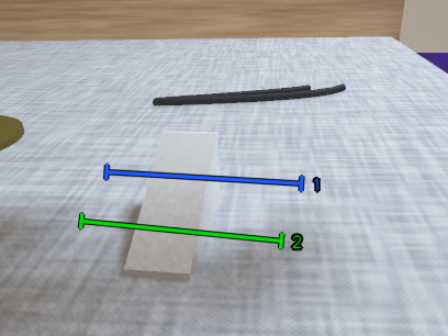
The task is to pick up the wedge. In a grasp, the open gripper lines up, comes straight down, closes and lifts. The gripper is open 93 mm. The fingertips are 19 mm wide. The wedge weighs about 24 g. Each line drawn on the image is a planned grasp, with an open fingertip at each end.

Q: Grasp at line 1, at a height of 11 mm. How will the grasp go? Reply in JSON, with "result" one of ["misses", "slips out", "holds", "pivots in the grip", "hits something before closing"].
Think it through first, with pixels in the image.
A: Open fingertips: (106, 172) and (301, 183)
Way in: clear.
The fingers overlap it by 22 mm from their tips.
Width at the pads: 23 mm
Once gripped, the pads press on it head-on.
Weight: about 24 g
Center of mass: (182, 198), 19 mm horizontally from the middle of where it's gripped
The pads can hold that.
Answer: {"result": "holds"}
